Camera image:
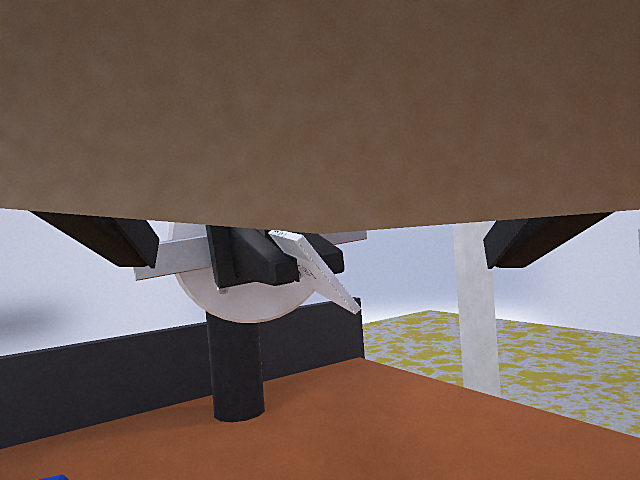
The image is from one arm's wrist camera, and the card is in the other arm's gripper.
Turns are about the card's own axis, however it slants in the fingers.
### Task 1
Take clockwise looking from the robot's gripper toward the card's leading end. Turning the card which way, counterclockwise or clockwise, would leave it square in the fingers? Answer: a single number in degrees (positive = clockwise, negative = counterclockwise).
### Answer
-31
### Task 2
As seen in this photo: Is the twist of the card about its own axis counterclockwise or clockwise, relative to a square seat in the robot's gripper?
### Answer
Counterclockwise
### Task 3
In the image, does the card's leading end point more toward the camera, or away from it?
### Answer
Toward
